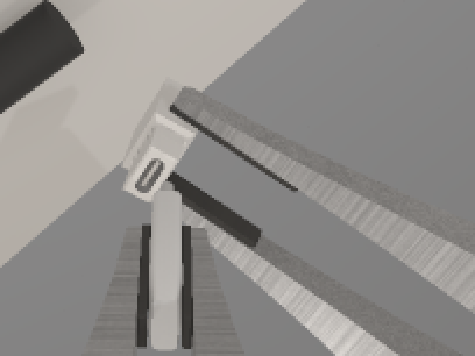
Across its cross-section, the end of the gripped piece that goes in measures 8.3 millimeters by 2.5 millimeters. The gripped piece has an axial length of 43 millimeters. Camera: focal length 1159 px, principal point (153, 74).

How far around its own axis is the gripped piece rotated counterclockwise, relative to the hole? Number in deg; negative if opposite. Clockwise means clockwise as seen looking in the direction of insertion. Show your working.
Across its tip, its midline runs from (160, 201) to (173, 201)
Matched to the hole, that would run from (161, 198) to (172, 204)
So it's rolled about 28° counterclockwise
Answer: 28
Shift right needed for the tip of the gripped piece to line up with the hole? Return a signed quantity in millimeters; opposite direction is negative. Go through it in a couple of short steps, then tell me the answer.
Tip at (167, 201), hole at (149, 176)
Gap along the axis ≈ 4.2 mm
Pushed straight in, it lands at (170, 188)
Its miss has a component of 23.8 px right
Scale that way ≈ 5.29 px/mm
Offset = 23.8 / 5.29 = 4.5 mm
Answer: -4.5
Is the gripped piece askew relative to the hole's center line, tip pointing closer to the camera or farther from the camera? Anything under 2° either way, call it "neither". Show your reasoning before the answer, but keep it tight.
If it were straight, the gripped piece would be seen about 37° from end-on
It's seen about 26° from end-on
Its rear end leans 37 - 26 = 11° closer to the camera, so its tip points farther from the camera
Answer: Farther
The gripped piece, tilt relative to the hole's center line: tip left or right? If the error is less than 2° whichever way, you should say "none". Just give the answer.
Left
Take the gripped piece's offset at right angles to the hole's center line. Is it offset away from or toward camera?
Away
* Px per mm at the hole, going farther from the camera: 4.3
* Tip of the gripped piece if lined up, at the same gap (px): (145, 188)
